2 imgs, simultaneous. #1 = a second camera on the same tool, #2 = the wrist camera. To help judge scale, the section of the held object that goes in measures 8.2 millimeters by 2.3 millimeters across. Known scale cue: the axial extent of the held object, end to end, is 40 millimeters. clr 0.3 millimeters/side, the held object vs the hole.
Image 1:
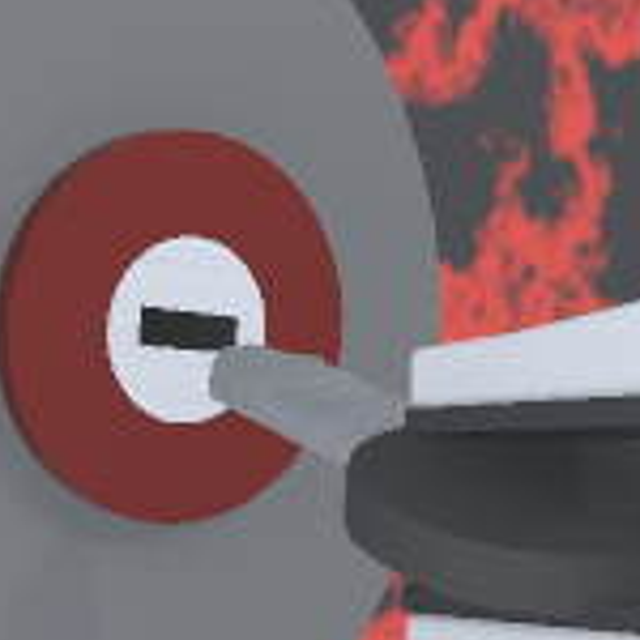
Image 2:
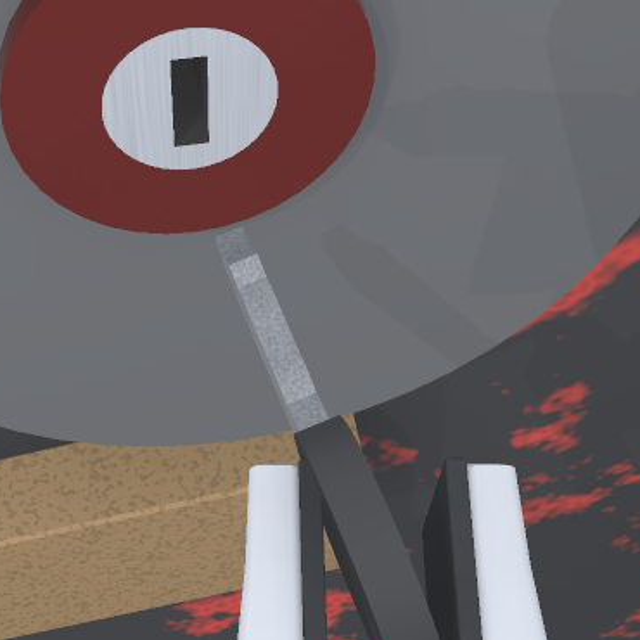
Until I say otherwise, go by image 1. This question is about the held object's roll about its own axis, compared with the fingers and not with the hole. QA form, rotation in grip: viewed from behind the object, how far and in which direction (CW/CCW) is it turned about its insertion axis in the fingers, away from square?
12° CCW
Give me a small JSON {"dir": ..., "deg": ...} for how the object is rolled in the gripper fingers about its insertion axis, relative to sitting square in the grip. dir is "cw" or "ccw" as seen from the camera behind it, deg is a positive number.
{"dir": "ccw", "deg": 12}
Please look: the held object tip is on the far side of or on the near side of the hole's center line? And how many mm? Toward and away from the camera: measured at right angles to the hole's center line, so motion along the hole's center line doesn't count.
near side, 3 mm
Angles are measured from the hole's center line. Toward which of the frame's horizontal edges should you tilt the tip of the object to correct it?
Toward the bottom edge
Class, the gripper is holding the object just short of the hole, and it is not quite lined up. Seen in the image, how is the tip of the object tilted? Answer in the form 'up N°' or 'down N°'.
up 10°
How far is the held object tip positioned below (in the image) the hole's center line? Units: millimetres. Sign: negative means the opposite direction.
2
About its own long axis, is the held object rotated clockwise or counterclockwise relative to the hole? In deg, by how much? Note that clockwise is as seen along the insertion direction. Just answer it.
counterclockwise, 12°
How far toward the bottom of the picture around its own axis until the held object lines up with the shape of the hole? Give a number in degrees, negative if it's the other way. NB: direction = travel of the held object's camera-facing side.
-12
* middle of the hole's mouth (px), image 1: [189, 330]
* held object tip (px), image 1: [237, 361]
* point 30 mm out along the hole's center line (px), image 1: [458, 370]
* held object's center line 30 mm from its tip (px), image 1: [537, 504]
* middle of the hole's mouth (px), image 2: [190, 102]
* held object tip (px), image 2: [231, 241]
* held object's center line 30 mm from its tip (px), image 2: [371, 565]
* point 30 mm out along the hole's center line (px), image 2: [252, 419]
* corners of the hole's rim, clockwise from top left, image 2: [169, 59], [207, 55], [208, 142], [174, 146]
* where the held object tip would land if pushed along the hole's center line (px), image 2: [209, 132]
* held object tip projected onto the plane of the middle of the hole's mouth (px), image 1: [149, 346]
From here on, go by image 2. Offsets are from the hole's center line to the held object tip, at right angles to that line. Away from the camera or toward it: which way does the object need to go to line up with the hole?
toward
